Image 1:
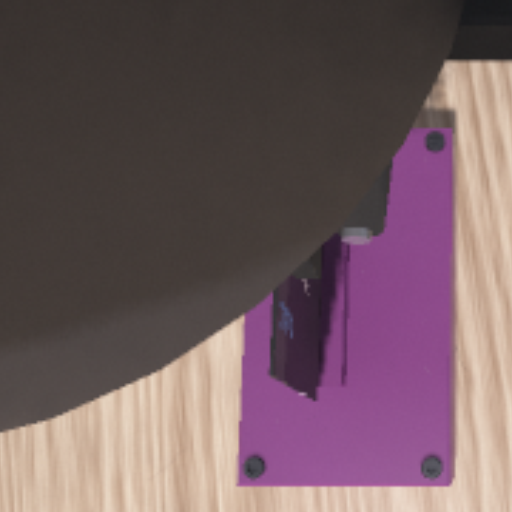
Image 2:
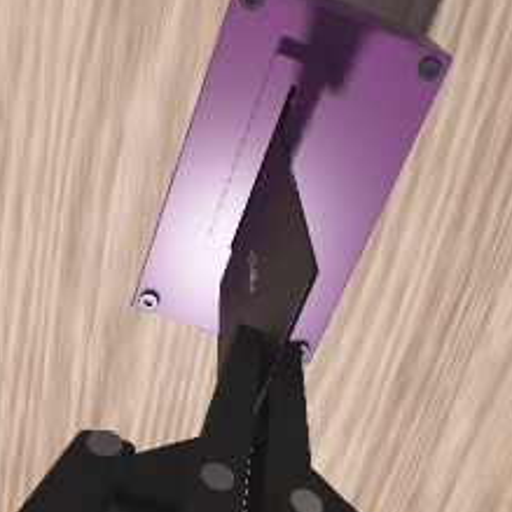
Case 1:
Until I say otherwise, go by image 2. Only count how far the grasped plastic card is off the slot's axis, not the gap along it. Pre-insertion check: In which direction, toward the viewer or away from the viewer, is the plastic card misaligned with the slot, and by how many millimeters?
Away from the viewer, 11.9 mm
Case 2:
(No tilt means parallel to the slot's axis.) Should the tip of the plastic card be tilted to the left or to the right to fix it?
The tip should be tilted to the right.
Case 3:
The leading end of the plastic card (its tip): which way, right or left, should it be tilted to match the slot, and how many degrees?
Right, 7°
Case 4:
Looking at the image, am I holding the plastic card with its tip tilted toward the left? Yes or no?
Yes
